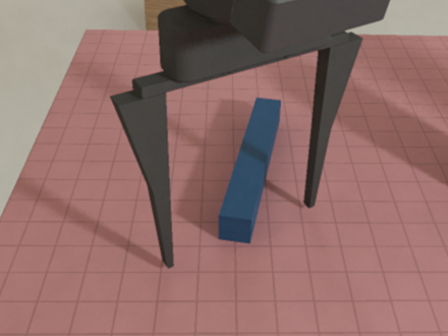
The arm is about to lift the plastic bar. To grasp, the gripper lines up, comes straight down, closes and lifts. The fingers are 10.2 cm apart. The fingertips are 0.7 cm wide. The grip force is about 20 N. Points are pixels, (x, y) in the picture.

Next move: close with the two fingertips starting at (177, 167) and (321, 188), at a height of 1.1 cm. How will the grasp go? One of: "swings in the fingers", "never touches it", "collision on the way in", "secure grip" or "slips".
secure grip
